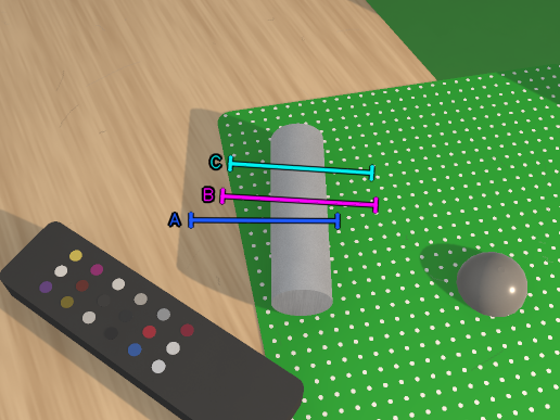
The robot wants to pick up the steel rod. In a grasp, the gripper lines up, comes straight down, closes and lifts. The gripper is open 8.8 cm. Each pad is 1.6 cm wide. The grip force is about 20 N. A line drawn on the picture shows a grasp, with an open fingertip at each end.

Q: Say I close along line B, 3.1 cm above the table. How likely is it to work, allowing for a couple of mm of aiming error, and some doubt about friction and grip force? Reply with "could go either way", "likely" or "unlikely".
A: unlikely
